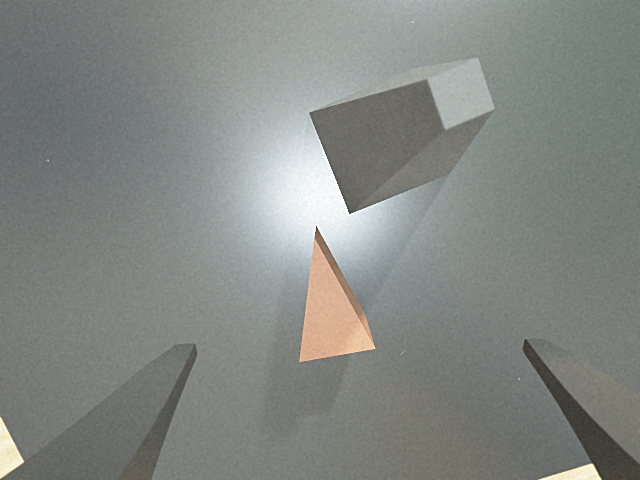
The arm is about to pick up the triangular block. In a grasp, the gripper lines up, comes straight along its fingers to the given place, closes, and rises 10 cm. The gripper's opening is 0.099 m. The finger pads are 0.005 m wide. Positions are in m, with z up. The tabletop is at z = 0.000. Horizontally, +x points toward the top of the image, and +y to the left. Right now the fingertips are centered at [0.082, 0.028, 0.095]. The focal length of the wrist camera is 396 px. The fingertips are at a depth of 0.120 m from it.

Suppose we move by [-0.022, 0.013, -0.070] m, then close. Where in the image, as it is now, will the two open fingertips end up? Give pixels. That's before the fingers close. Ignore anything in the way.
[216, 329] and [419, 326]

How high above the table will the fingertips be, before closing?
0.024 m

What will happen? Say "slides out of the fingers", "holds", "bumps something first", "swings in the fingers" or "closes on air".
holds

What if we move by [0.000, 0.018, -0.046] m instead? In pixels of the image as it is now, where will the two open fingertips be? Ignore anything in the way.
[188, 301] and [424, 297]

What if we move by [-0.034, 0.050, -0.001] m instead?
[47, 446] and [356, 443]

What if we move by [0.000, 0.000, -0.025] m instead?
[218, 319] and [488, 315]

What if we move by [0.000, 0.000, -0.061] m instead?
[238, 291] and [456, 288]

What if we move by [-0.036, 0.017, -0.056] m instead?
[202, 370] and [418, 368]

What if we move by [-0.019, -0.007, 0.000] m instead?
[221, 406] and [540, 403]

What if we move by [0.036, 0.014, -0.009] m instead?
[156, 228] and [473, 223]

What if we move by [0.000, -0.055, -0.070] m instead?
[358, 286] and [566, 283]
